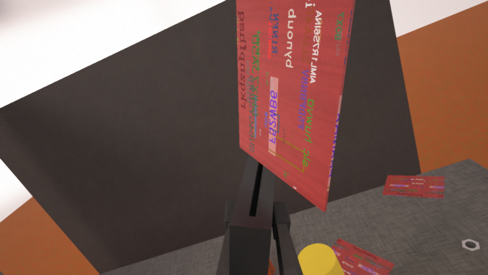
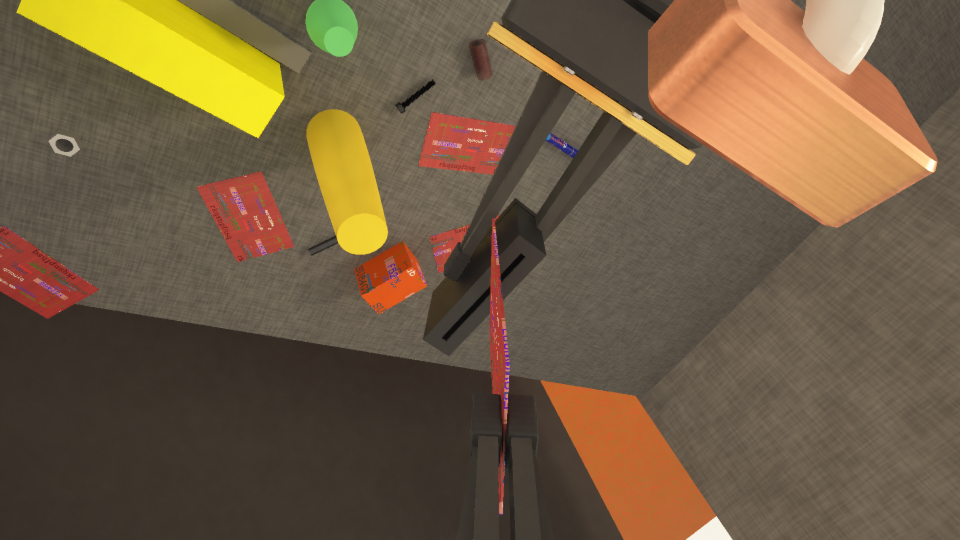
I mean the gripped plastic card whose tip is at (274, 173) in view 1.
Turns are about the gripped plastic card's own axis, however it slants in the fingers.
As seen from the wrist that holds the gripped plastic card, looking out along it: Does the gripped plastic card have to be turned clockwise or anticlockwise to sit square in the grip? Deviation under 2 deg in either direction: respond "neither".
neither
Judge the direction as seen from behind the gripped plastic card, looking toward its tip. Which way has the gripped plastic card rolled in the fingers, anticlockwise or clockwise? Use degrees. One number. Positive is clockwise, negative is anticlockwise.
-2
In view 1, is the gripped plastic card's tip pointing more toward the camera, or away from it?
Away
